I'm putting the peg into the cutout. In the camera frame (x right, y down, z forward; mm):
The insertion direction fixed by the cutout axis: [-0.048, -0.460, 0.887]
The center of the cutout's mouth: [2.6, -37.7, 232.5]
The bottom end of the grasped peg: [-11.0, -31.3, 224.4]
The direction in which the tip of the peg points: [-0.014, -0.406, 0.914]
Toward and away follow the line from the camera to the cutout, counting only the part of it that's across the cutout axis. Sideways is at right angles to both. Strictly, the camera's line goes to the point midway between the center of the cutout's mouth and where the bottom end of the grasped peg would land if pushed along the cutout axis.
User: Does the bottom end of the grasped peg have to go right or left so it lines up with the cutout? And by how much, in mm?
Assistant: Right, 14.1 mm
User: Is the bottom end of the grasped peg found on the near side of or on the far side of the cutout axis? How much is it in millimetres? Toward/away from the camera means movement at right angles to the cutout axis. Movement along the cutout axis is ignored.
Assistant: Far side, 0.8 mm
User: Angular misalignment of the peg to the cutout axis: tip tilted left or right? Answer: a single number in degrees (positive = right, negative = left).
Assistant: 2
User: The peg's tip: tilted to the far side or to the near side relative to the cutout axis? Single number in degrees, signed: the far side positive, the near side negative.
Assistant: 4
